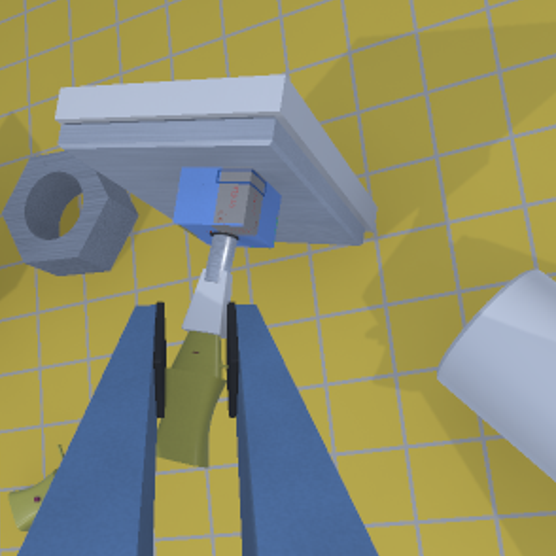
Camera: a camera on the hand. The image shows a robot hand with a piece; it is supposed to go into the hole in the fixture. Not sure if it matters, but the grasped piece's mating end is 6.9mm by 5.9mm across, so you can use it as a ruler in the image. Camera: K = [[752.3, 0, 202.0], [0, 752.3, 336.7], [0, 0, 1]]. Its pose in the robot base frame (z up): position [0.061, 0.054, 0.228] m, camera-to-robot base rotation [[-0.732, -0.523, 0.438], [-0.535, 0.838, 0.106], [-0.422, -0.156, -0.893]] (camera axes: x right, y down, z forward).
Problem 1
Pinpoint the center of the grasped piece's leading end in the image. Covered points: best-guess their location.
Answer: (225, 238)

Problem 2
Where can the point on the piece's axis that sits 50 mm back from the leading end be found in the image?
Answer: (180, 447)

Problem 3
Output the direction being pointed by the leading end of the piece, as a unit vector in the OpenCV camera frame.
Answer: [0.21, -0.97, 0.11]

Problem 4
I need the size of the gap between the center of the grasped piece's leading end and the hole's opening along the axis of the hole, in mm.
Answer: 1.0 mm

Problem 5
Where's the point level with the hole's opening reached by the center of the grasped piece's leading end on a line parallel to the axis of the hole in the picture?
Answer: (225, 234)

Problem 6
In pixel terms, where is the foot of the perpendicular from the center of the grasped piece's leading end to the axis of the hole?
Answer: (223, 240)

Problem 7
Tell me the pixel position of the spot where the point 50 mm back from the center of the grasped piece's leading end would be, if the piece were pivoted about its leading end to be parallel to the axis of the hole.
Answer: (192, 449)

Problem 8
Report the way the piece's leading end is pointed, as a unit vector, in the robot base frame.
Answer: [0.40, -0.91, -0.04]

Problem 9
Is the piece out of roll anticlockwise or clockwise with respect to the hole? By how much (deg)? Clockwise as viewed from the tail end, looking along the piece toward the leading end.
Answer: Unclear from this view: probably between 15.0° clockwise and 16.0° anticlockwise. A closer look or another angle would help.

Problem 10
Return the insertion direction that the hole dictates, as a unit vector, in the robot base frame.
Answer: [0.44, -0.90, 0.00]

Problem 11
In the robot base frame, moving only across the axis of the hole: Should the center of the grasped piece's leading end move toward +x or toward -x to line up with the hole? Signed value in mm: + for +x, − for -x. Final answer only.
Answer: 1.0

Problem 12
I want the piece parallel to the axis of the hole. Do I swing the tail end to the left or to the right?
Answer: right

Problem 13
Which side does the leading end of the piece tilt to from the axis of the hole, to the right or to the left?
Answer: right

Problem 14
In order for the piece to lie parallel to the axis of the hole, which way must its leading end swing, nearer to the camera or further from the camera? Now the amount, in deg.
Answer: nearer, 0.8°
